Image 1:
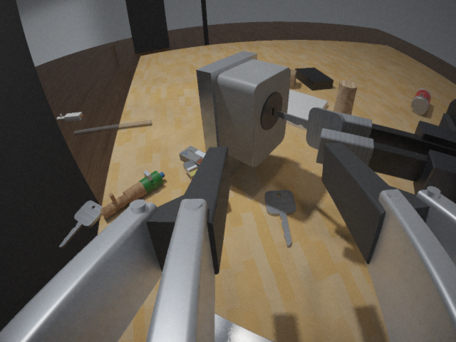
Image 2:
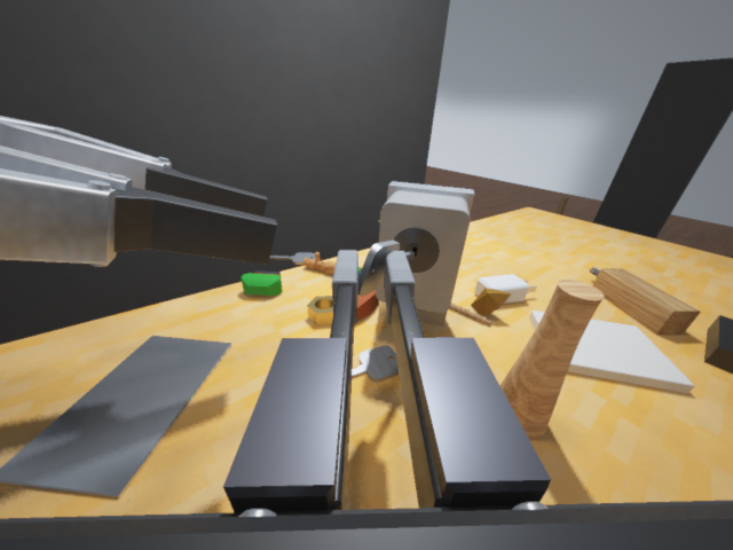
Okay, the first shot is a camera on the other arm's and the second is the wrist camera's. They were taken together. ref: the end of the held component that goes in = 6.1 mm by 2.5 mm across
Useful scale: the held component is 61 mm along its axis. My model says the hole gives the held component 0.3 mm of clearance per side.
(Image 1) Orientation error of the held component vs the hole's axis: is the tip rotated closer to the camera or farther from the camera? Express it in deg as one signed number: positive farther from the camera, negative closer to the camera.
21
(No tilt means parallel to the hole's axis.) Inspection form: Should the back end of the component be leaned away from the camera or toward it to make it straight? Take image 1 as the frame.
The back end should be leaned 21° away from the camera.
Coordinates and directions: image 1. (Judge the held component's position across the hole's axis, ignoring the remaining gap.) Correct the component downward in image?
No
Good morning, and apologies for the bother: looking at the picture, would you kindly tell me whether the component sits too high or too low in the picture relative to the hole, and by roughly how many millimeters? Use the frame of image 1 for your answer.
Too low, by 1.3 mm
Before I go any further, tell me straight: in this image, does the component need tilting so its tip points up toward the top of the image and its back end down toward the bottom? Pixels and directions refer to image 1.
Yes
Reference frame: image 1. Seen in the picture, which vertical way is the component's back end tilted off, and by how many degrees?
Up, 2°
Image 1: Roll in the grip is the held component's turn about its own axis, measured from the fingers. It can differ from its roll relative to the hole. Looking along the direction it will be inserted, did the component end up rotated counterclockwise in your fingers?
No
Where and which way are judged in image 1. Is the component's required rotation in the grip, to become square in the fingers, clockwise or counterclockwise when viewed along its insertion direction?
Counterclockwise
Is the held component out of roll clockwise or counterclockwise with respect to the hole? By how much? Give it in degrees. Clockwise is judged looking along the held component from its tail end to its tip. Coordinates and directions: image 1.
Hard to tell from this view: somewhere between 40° clockwise and 10° clockwise. A closer look or another angle would help.
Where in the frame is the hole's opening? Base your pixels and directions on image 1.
(273, 111)
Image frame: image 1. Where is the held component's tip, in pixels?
(276, 114)
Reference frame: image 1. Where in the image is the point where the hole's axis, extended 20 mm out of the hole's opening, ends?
(295, 119)
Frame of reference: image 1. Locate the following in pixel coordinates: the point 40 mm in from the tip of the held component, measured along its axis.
(316, 127)
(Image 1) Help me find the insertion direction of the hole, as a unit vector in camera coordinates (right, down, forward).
[-0.77, -0.41, 0.48]
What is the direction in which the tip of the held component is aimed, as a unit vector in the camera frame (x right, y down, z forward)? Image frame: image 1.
[-0.53, -0.38, 0.76]
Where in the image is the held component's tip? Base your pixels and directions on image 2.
(412, 255)
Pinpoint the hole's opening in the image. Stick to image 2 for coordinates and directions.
(414, 251)
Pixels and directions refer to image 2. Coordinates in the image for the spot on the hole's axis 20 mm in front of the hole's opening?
(410, 264)
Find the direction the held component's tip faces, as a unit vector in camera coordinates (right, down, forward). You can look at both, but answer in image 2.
[0.49, -0.20, 0.85]
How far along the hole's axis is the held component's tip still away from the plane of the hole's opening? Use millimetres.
3.7 mm
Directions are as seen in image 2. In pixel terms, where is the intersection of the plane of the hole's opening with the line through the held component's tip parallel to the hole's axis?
(413, 253)
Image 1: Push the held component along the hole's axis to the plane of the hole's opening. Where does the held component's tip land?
(272, 113)
